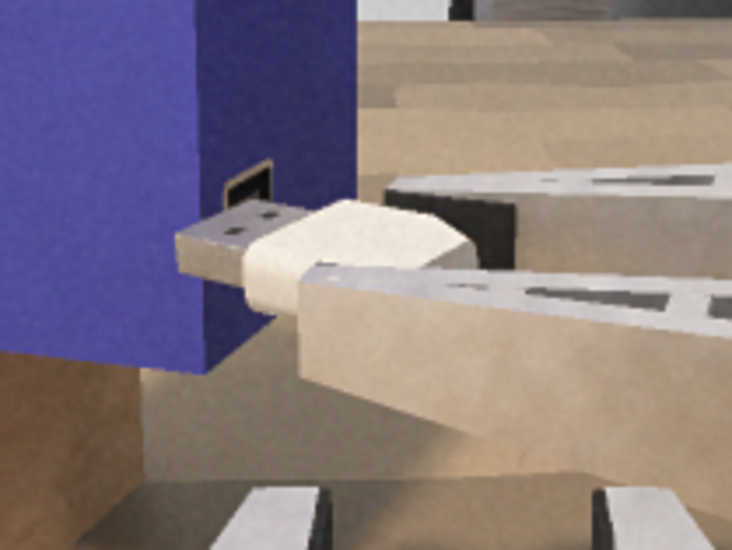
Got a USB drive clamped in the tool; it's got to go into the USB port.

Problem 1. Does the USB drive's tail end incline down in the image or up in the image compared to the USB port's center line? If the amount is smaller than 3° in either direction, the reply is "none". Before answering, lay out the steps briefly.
Tip at [215, 234]
10 mm back along its center line: [285, 249]
If it were straight, that would be at [303, 243]
The difference has a component of 7.8 px down in the image
At about 9.65 px/mm, that's 7.8 / 9.65 = 0.8 mm
Its tail end leans asin(0.8 / 10) = 5° that way, so its tip points up in the image
So: down
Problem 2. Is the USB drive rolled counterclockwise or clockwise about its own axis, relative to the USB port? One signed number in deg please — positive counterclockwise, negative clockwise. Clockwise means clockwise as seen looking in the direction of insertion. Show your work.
Across its tip, its midline runs from [213, 215] to [218, 254]
Matched to the USB port, that would run from [215, 214] to [216, 255]
So it's rolled about 6° counterclockwise
So: 6
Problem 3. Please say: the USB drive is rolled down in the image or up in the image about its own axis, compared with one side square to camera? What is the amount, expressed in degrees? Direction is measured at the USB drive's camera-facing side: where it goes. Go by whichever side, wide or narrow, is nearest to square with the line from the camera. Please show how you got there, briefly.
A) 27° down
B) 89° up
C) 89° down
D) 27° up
Across its tip, its midline runs from [213, 215] to [218, 254]
Square to the camera, that would run from [220, 214] to [211, 255]
So it's rolled about 27° down in the image
So: A
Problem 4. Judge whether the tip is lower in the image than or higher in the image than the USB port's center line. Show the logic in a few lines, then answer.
Tip at [215, 234], USB port at [249, 198]
Gap along the axis ≈ 3.7 mm
Pushed straight in, it lands at [184, 232]
Its miss has a component of 39.5 px down in the image
Scale that way ≈ 8.89 px/mm
Offset = 39.5 / 8.89 = 4.4 mm
So: lower
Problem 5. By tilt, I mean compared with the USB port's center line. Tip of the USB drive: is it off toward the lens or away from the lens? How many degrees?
Away from the lens, 19°
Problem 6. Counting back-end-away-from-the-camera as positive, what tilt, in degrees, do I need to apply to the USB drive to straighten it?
19 degrees
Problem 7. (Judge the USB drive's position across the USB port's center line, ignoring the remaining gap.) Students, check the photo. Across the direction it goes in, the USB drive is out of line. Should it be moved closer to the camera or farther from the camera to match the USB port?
Farther
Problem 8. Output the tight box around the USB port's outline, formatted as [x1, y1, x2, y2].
[226, 164, 270, 233]
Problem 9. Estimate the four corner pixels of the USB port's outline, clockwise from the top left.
[226, 189], [270, 164], [270, 206], [227, 233]
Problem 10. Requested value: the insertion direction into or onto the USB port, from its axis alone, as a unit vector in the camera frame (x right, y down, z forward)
[-0.96, -0.07, 0.26]
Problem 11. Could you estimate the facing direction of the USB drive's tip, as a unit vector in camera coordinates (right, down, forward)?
[-0.81, -0.12, 0.57]
